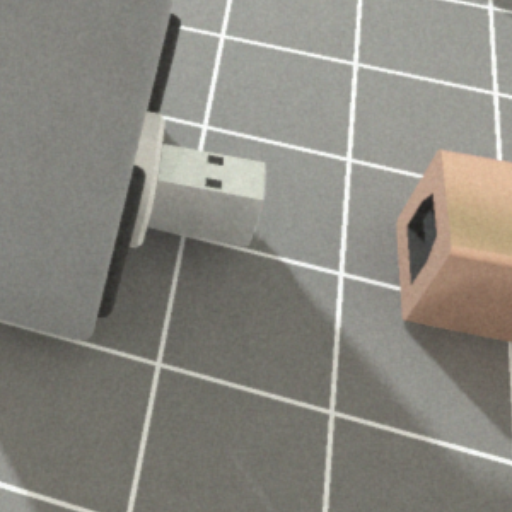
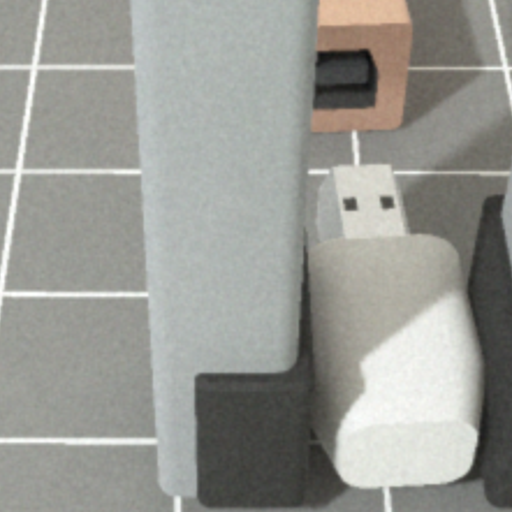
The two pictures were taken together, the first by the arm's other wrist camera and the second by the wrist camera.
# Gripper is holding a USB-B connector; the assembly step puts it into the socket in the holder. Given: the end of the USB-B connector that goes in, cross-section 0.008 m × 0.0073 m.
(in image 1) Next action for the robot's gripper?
It's lined up and straight, so guide it straight in.
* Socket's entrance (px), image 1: (421, 235)
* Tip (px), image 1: (257, 201)
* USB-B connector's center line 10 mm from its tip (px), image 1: (170, 184)
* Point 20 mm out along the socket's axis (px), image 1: (240, 200)
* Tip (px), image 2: (358, 191)
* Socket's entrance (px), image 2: (338, 80)
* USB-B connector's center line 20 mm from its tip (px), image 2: (386, 341)
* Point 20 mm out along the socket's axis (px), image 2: (362, 206)
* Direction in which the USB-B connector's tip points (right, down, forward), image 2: [-0.06, -0.75, 0.65]
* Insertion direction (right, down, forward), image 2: [-0.06, -0.75, 0.65]
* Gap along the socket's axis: 0.0180 m
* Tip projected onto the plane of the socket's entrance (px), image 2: (337, 78)
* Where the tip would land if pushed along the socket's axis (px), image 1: (422, 232)

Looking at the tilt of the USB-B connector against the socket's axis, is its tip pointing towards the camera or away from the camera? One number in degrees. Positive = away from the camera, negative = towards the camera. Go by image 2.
0.0
